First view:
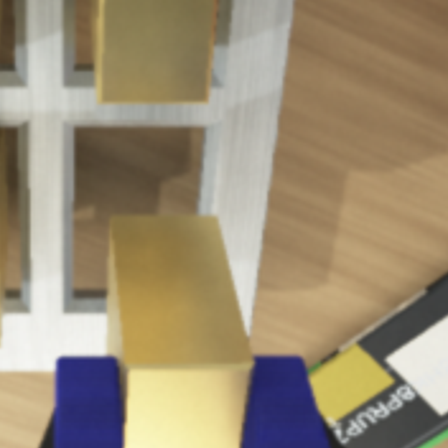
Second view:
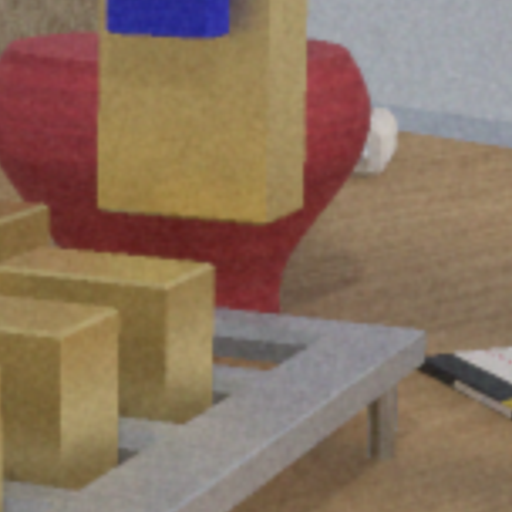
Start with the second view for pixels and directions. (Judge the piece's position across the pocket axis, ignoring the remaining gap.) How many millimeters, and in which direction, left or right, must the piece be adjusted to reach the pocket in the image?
1.8 mm, left
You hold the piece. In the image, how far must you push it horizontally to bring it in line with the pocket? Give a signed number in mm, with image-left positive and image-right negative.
+1.8 mm
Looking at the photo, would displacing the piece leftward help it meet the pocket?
Yes
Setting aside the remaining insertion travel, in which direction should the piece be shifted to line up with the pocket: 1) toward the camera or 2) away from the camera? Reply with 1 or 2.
1
